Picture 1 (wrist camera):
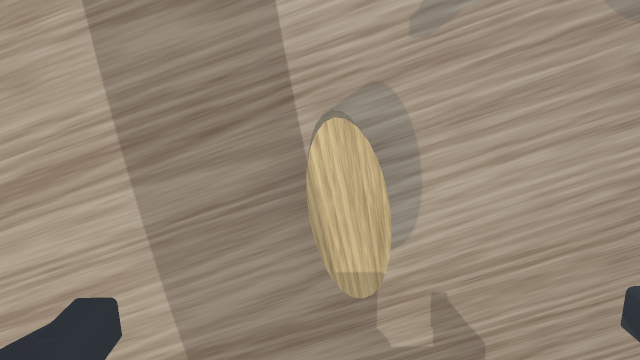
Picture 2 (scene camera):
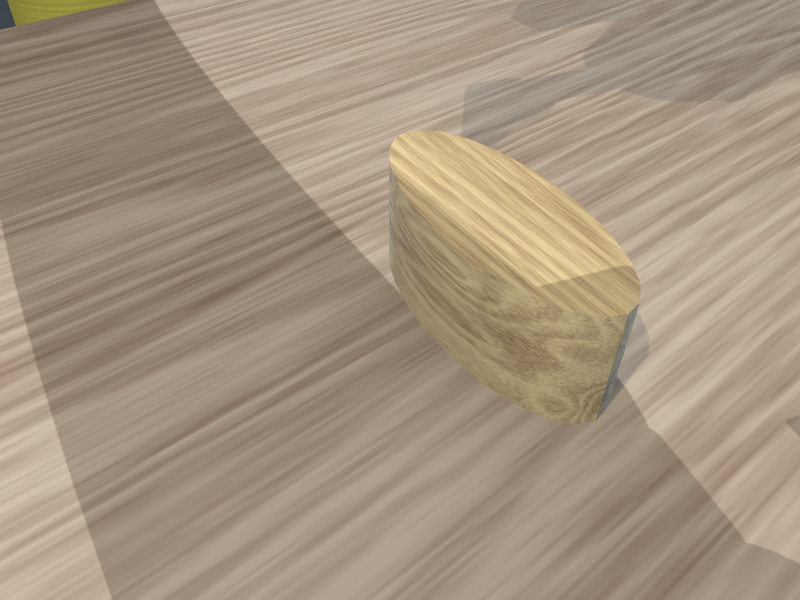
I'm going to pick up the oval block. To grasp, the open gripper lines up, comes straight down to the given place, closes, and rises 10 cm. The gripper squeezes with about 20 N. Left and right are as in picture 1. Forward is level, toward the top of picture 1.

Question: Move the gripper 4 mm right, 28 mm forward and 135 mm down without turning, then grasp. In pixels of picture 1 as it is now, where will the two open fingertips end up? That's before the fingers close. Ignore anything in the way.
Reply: [242, 113] and [455, 108]

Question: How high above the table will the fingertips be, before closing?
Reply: 25 mm

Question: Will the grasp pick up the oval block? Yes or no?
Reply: No

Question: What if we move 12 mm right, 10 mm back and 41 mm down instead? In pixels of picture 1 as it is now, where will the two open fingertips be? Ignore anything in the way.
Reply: [222, 271] and [566, 264]

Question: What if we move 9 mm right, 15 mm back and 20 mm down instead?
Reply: [197, 325] and [596, 317]

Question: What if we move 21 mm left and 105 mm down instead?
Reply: [176, 185] and [413, 180]

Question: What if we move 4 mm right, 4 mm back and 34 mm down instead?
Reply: [189, 264] and [554, 256]

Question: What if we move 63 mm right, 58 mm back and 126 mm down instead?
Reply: [362, 284] and [563, 280]

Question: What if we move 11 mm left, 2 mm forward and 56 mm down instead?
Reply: [160, 219] and [476, 212]
